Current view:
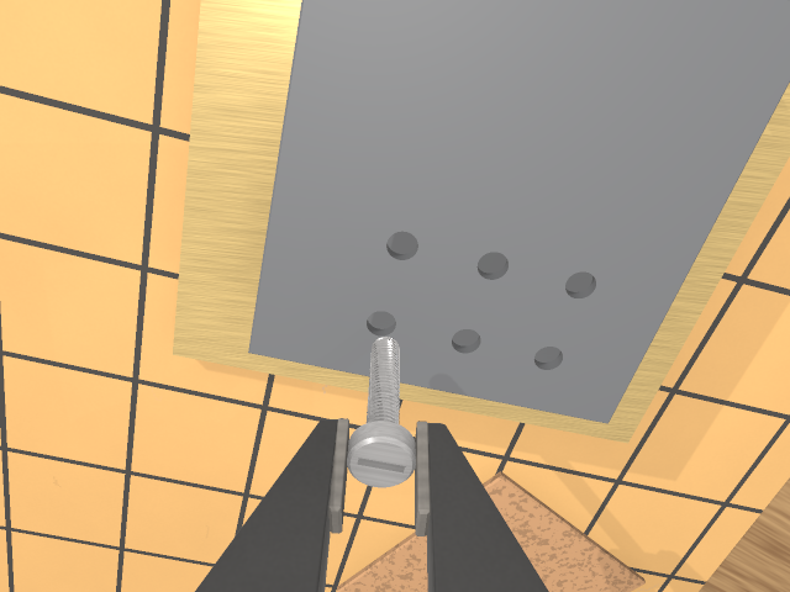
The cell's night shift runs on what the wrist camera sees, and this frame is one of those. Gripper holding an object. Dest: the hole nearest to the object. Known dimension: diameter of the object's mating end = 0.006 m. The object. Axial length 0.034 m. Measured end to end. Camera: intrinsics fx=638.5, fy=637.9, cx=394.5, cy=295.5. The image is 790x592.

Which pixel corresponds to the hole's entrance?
[381, 323]
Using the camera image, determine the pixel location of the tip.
[385, 347]
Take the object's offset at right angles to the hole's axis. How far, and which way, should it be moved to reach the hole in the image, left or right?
1.2 mm left
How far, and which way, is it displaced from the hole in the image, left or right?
1.2 mm right
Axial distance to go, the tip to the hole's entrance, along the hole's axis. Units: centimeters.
1.00 cm
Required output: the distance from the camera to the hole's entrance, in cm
14.3 cm
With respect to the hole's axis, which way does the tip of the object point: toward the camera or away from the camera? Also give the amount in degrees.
0.1° toward
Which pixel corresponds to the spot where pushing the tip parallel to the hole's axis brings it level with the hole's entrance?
[386, 322]
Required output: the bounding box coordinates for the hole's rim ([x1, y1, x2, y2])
[366, 311, 396, 336]
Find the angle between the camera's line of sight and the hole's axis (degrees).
32.4
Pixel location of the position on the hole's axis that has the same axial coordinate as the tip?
[380, 349]
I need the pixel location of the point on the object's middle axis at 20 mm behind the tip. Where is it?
[383, 410]
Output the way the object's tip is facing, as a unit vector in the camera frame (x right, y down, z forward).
[0.01, -0.50, 0.87]
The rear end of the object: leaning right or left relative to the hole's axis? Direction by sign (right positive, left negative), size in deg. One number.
0.0
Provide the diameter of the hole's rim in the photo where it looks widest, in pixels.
30
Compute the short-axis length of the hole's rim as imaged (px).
25
